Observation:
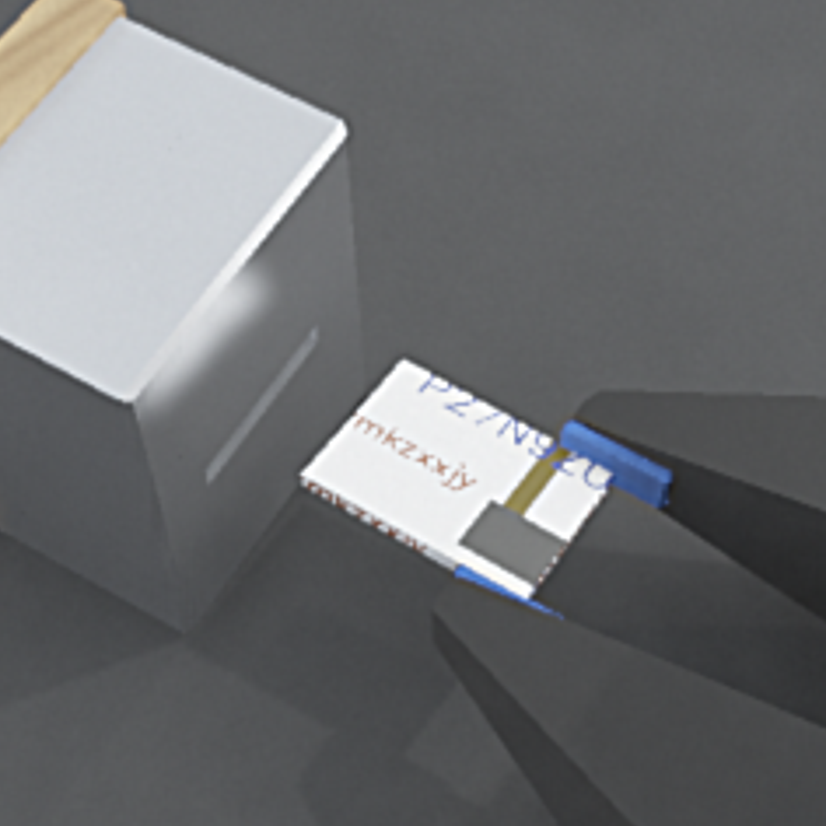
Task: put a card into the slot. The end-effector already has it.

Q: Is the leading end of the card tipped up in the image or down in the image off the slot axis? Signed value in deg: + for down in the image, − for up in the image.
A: -2
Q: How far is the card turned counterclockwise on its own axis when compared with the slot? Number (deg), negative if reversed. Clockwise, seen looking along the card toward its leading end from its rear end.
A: -12
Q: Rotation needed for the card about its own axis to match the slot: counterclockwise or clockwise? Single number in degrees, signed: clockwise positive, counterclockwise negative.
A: -12
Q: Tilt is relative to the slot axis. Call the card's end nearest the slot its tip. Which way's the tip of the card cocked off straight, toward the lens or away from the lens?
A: Toward
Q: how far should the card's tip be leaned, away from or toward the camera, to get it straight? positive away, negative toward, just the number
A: +2°
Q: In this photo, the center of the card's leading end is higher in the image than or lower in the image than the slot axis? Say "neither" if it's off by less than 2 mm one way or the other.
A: higher
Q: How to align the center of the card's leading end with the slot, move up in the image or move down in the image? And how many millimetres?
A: 4 mm down
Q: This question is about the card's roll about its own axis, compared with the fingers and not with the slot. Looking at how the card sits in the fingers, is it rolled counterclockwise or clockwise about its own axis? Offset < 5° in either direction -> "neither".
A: clockwise
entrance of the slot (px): x=262, y=404
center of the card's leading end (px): x=353, y=420
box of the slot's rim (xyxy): [205, 326, 317, 485]
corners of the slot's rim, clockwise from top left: x=315, y=326, x=317, y=341, x=208, y=485, x=205, y=471
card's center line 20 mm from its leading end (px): x=487, y=494
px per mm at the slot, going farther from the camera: 2.8
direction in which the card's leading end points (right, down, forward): [-0.85, -0.47, 0.23]
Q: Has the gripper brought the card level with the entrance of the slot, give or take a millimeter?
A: no
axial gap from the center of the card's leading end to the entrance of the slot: 11 mm
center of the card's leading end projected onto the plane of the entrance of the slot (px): x=280, y=382
